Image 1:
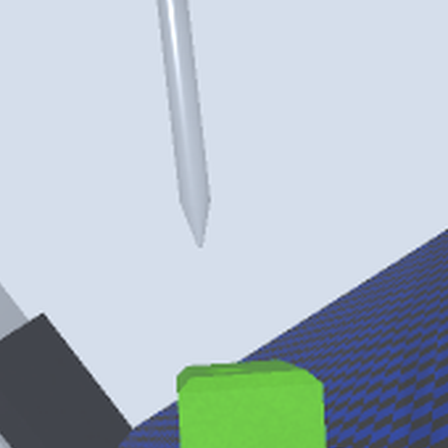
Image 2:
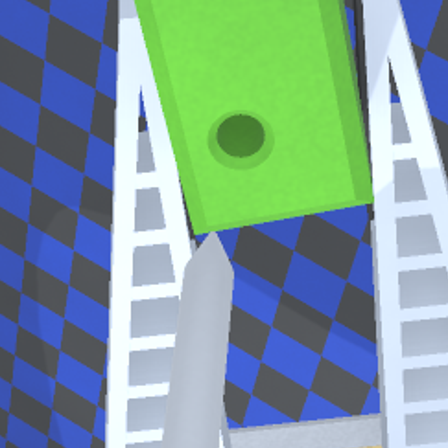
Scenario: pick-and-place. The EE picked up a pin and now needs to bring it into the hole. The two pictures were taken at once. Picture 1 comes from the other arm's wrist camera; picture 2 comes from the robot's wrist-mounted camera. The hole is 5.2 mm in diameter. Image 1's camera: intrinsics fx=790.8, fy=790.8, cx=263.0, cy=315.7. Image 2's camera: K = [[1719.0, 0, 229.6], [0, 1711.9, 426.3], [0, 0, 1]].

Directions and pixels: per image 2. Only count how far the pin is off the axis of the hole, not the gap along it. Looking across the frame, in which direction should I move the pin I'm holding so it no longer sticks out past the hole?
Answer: To the right.

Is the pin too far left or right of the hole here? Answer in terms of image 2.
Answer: left

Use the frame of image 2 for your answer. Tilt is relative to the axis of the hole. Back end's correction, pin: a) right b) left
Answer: a

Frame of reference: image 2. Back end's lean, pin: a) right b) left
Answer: b

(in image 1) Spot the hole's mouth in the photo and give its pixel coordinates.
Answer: (226, 370)

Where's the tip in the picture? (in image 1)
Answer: (200, 247)

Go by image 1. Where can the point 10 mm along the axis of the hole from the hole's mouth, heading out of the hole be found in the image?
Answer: (222, 305)

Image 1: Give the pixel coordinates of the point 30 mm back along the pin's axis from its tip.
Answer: (178, 52)

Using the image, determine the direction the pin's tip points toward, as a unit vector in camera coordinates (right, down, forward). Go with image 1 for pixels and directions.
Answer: [0.11, 0.99, 0.01]

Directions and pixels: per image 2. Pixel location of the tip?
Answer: (213, 234)

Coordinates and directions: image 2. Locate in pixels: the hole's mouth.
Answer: (240, 140)

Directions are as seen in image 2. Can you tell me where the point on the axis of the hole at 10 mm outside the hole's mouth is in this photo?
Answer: (241, 186)

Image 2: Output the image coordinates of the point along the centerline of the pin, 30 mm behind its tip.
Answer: (192, 423)

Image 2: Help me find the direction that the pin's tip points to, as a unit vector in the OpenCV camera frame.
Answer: [0.05, -0.62, 0.78]

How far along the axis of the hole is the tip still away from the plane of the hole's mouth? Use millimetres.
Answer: 19.2 mm

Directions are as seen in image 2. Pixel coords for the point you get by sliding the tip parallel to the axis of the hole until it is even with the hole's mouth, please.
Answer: (214, 141)

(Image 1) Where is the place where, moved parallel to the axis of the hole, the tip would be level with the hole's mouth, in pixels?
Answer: (207, 371)
